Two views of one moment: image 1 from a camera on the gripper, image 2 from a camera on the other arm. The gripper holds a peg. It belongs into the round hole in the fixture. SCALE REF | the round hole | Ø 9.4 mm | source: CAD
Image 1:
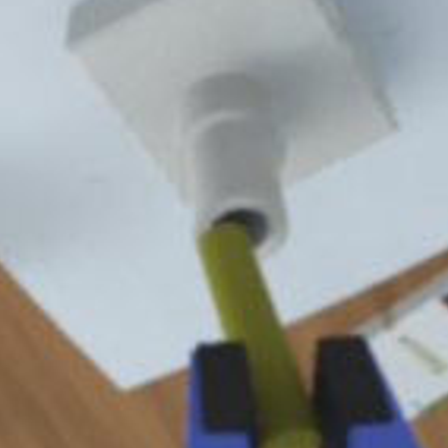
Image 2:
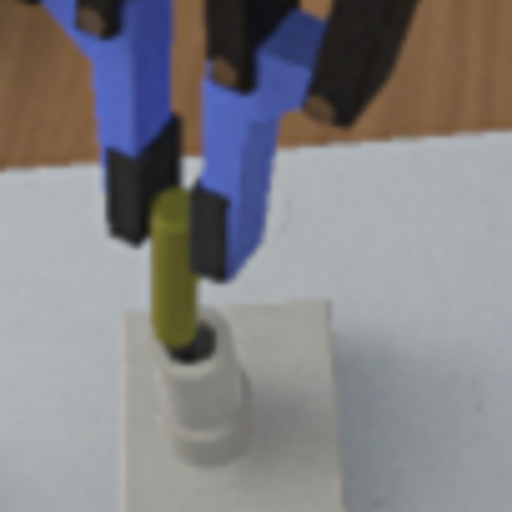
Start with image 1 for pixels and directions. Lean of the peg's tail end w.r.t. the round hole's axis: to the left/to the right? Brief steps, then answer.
Tip at (222, 240)
30 mm back along its center line: (268, 376)
If it were straight, that would be at (235, 380)
The difference has a component of 33.2 px to the right
At about 7.6 px/mm, that's 33.2 / 7.6 = 4.4 mm
Its tail end leans asin(4.4 / 30) = 8° that way, so its tip points to the left
=> Right
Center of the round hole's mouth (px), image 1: (241, 232)
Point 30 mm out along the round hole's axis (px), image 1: (258, 370)
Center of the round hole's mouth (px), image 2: (190, 340)
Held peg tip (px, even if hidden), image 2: (174, 328)
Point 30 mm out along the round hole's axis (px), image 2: (170, 251)
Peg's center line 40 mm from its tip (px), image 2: (177, 216)
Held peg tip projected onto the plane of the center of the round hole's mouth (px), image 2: (175, 333)
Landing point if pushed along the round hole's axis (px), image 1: (221, 232)
